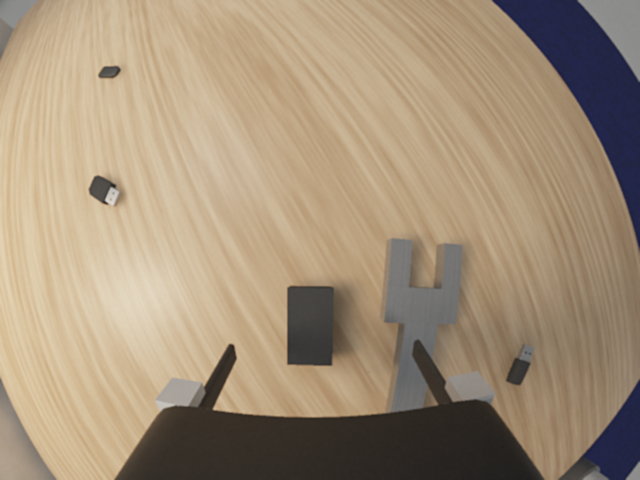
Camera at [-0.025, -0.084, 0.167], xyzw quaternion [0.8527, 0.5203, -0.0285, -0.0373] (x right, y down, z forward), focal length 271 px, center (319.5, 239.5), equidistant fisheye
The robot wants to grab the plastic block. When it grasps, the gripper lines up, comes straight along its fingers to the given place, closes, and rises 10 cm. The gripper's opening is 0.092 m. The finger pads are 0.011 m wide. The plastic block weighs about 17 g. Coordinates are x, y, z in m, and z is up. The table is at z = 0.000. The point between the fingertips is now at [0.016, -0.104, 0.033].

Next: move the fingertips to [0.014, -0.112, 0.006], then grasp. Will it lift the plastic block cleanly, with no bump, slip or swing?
Yes

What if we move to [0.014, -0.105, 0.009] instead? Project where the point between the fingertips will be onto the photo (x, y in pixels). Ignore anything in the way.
[320, 338]
